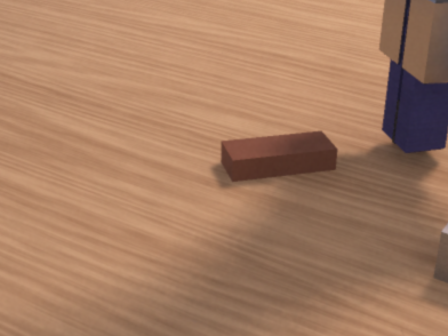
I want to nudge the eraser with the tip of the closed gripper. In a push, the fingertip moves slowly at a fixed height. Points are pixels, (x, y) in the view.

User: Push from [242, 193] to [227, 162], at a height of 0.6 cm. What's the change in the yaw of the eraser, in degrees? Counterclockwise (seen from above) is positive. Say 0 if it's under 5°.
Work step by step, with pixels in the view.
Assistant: In the view, it goes mostly up.
The center of mass is at [278, 155].
The push's line passes left of the center of mass.
Pushing up, left of the center of mass, turns it clockwise.
Answer: -38
